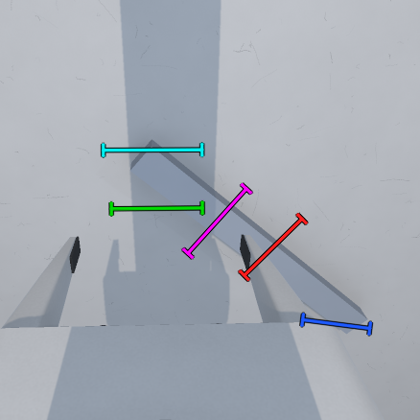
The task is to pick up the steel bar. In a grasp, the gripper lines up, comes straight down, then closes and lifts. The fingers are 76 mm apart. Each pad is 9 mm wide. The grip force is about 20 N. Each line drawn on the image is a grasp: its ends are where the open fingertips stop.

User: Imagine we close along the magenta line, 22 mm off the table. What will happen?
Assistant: The fingers miss it, and close on air.
